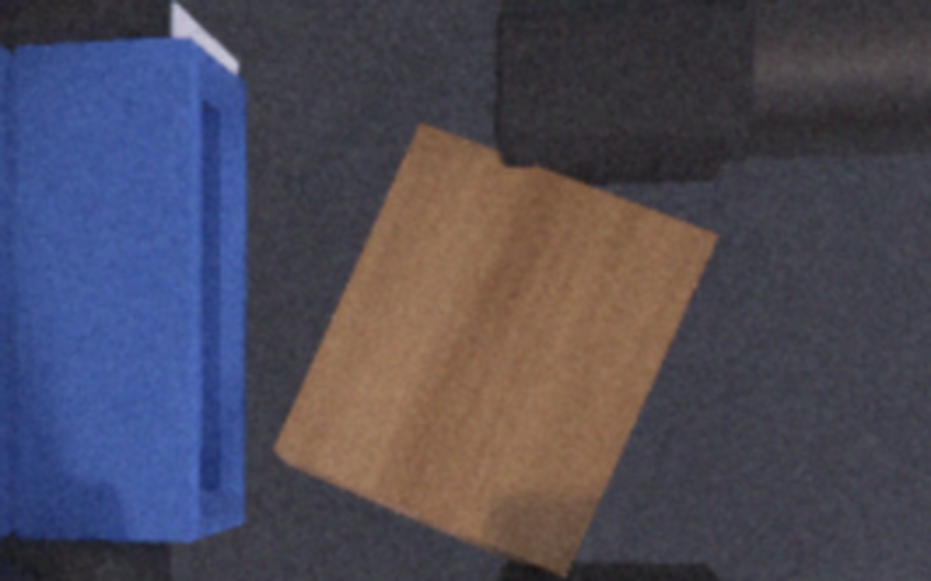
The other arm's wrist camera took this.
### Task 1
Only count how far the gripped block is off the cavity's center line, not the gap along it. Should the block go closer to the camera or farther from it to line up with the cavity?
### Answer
Closer

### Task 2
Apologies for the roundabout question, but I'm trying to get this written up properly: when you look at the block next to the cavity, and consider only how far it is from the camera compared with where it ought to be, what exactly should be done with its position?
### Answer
Move it closer to the camera

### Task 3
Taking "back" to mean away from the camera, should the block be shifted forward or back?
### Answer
forward

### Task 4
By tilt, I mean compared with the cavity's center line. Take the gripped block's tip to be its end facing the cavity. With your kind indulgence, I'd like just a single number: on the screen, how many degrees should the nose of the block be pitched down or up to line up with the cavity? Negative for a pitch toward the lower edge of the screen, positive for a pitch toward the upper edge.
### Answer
-23°
